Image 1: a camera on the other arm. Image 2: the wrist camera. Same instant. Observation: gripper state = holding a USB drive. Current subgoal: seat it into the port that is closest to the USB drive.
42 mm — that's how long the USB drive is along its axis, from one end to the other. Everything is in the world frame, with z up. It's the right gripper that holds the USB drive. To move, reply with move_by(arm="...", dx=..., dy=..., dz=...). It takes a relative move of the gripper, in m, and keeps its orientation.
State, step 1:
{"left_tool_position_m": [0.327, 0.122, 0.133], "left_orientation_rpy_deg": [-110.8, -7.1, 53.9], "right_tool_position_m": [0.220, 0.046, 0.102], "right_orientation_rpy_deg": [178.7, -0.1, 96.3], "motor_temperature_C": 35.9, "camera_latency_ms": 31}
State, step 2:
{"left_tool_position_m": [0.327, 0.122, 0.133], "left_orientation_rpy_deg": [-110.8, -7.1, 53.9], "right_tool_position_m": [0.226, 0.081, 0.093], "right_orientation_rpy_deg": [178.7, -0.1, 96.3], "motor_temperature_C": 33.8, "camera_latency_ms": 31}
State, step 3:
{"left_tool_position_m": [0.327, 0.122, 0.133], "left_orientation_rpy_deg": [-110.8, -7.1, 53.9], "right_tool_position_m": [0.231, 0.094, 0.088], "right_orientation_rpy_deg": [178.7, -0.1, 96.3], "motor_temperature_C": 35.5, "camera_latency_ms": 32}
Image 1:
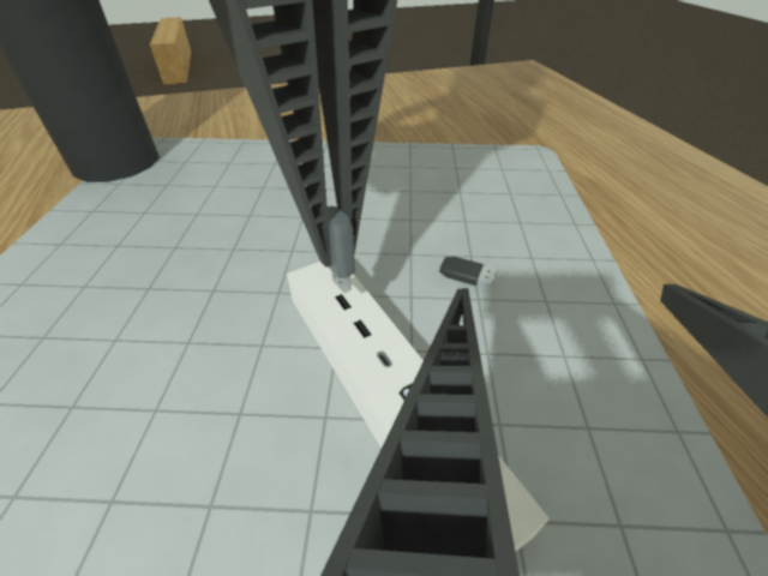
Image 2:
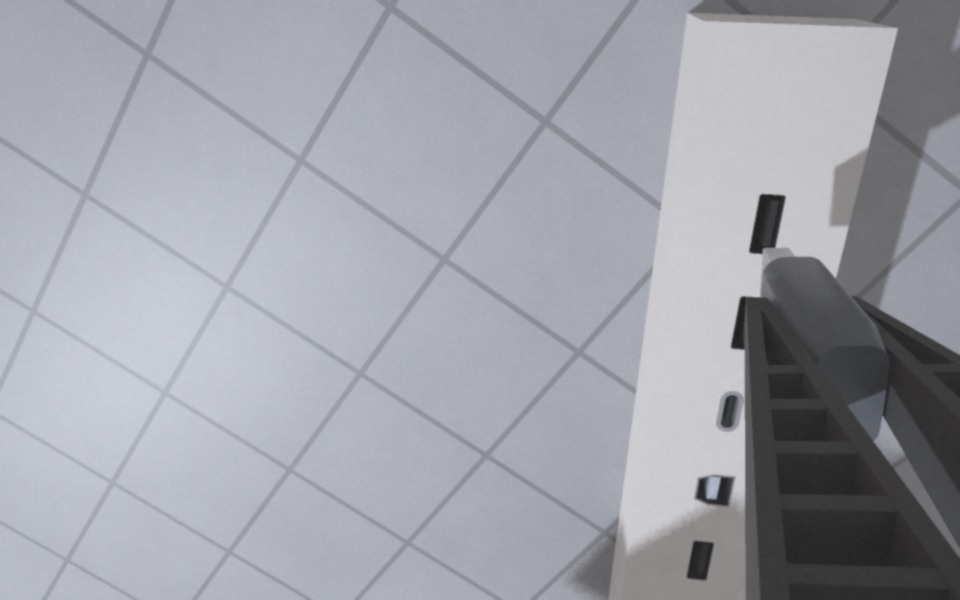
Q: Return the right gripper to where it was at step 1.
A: move_by(arm="right", dx=-0.011, dy=-0.048, dz=0.014)
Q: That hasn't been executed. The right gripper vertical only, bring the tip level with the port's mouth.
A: move_by(arm="right", dx=0.000, dy=0.000, dz=-0.017)
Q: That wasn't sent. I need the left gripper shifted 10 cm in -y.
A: move_by(arm="left", dx=0.000, dy=-0.100, dz=0.000)
